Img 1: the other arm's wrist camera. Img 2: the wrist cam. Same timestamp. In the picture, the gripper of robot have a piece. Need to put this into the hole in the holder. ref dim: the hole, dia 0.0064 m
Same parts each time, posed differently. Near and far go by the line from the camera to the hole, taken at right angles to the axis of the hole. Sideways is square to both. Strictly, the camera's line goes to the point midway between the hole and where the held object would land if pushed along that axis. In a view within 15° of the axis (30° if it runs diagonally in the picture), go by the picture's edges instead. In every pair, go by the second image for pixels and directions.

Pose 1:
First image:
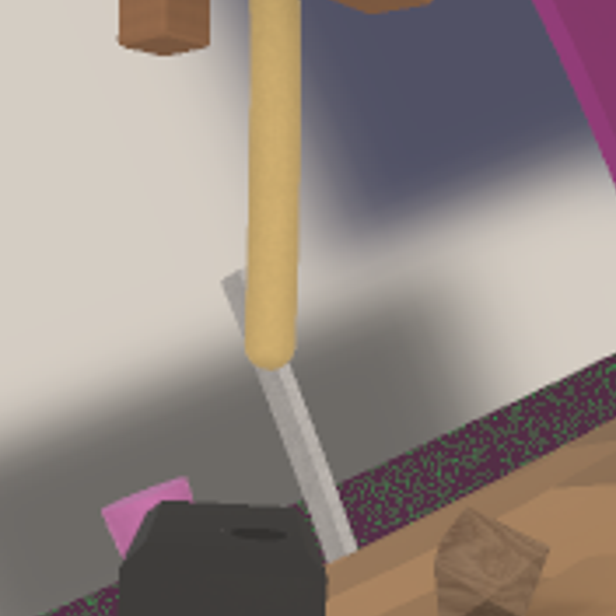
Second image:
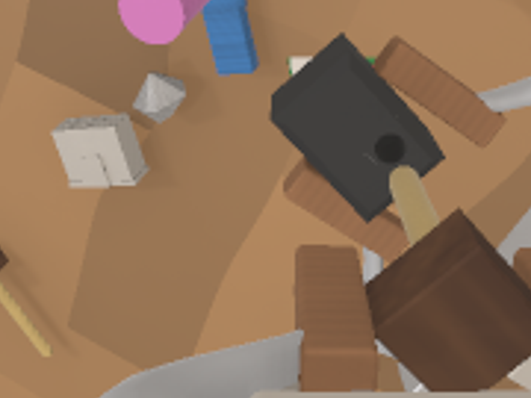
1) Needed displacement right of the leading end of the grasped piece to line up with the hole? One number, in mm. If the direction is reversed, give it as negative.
0.0
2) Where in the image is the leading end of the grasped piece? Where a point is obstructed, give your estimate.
(402, 176)
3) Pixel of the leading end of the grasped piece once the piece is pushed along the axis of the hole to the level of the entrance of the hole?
(390, 148)
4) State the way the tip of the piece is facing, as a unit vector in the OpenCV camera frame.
[0.00, -0.26, 0.97]
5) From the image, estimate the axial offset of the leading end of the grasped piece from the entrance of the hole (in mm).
18.1

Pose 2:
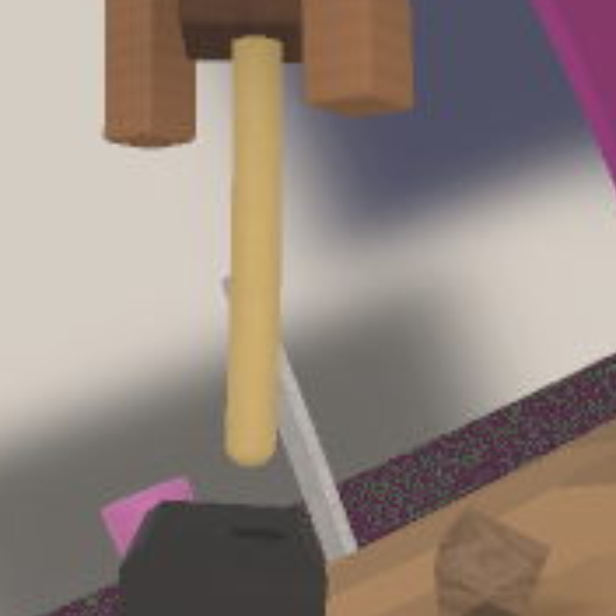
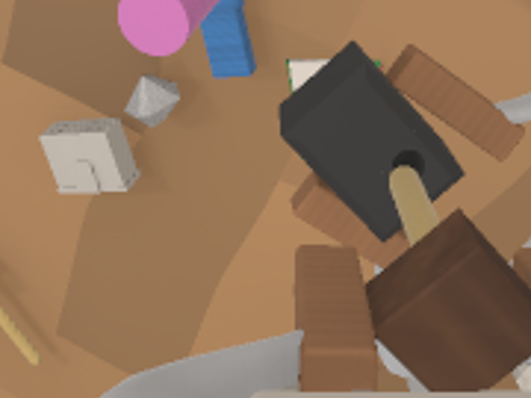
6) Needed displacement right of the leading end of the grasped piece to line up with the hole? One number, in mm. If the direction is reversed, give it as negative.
2.0
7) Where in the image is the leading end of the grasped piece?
(402, 176)
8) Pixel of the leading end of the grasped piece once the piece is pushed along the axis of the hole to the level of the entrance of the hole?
(396, 164)
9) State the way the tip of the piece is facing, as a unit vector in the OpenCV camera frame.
[0.00, -0.26, 0.97]
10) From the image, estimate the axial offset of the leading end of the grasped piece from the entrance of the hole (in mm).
7.2
